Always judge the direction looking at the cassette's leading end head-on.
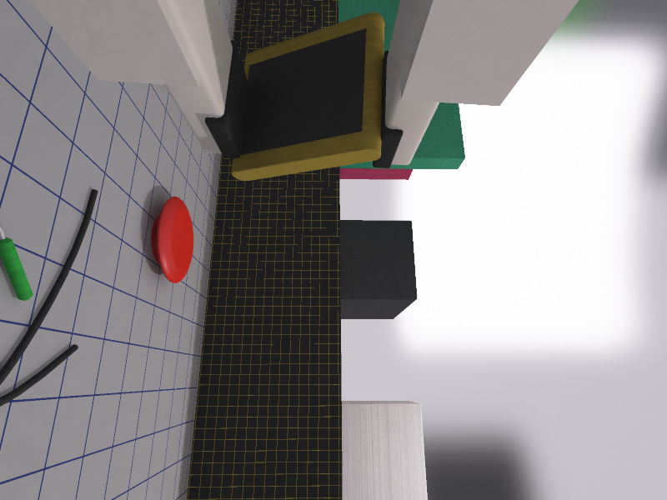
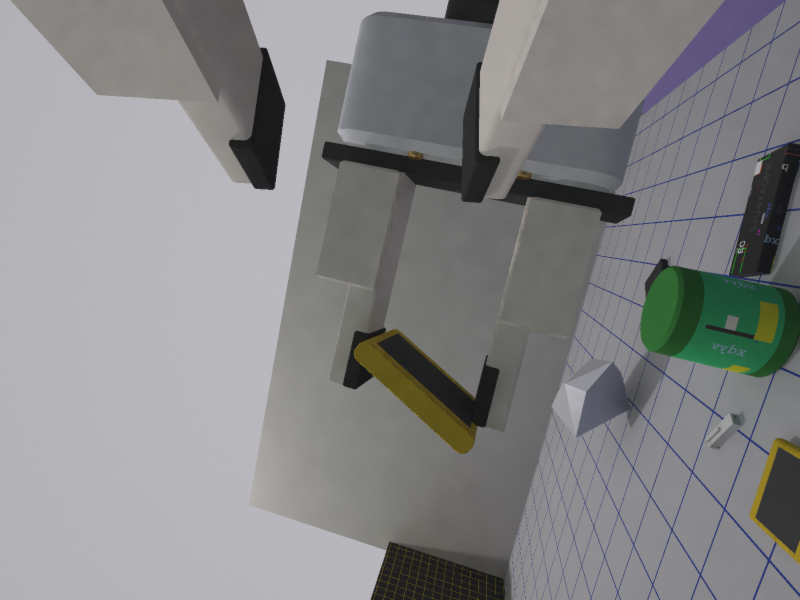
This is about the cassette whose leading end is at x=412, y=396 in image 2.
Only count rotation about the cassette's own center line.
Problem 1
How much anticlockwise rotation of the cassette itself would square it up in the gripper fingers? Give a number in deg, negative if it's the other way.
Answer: 27.0
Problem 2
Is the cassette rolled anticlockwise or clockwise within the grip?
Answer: Clockwise
